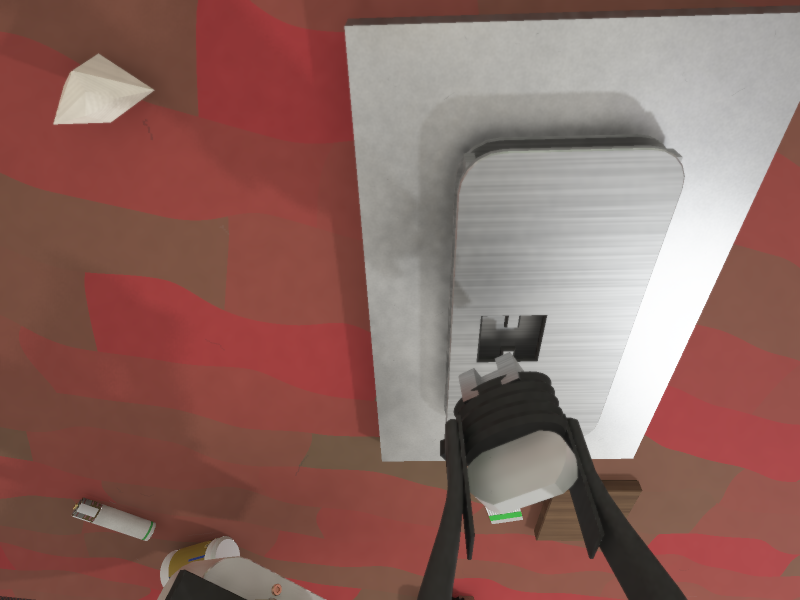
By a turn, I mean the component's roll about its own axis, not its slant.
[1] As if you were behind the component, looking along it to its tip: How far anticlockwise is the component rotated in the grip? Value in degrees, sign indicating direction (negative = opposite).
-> +31
